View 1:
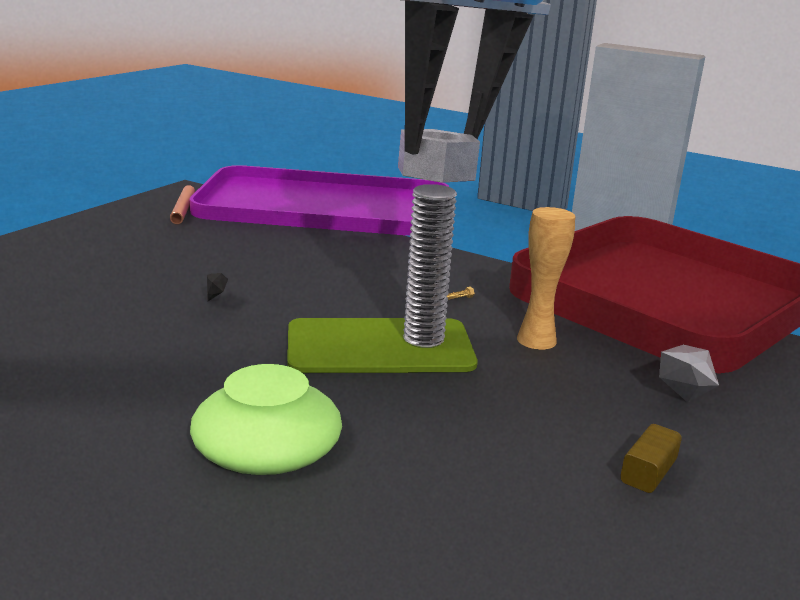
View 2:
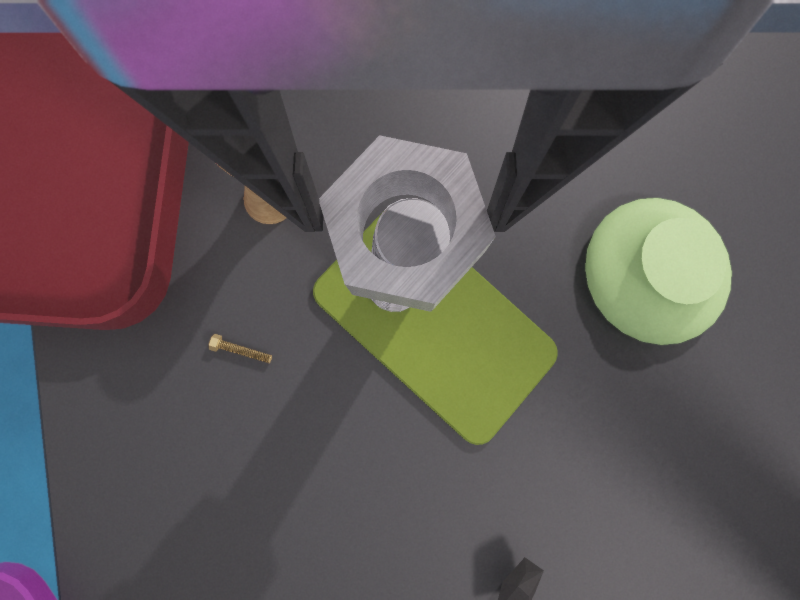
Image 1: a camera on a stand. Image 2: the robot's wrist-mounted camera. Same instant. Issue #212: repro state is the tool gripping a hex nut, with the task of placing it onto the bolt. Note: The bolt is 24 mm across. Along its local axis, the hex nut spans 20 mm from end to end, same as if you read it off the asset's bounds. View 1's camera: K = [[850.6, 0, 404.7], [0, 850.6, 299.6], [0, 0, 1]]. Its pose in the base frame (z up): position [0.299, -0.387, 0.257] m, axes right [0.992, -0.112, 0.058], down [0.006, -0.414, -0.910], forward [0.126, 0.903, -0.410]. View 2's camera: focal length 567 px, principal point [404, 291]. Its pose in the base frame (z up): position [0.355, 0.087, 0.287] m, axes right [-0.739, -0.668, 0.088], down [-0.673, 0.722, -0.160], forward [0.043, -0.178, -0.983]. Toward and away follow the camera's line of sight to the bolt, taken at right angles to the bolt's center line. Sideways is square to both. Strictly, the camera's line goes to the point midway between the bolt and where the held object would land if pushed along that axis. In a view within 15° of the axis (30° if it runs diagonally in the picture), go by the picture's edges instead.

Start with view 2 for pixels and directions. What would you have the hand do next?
Tilt the hex nut's tail end 4° to the right and 3° away from the viewer, pivoting on its bottom. Shift the hex nut 1.9 mm to the right and 3.4 mm away from the viewer. Then push it straight on.
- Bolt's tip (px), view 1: [435, 190]
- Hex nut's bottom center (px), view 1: [435, 174]
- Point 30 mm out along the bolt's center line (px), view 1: [439, 134]
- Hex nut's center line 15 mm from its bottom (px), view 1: [438, 145]
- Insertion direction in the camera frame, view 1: [-0.06, 0.91, 0.41]
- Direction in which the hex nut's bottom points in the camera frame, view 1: [-0.09, 0.94, 0.33]
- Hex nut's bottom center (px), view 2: [406, 236]
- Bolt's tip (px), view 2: [414, 235]
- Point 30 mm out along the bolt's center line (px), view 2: [426, 203]
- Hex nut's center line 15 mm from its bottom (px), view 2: [406, 223]
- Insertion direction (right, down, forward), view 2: [-0.09, 0.16, 0.98]
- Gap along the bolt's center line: 7.7 mm
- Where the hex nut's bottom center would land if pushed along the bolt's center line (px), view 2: [404, 243]
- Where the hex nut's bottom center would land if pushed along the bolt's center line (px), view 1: [434, 188]
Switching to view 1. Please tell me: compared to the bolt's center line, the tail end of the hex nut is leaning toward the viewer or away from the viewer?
Away
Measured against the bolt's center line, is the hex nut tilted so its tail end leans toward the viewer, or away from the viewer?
Away
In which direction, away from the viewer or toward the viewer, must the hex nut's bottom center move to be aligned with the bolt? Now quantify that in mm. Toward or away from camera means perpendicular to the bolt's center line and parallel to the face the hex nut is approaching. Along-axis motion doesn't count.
3.9 mm toward
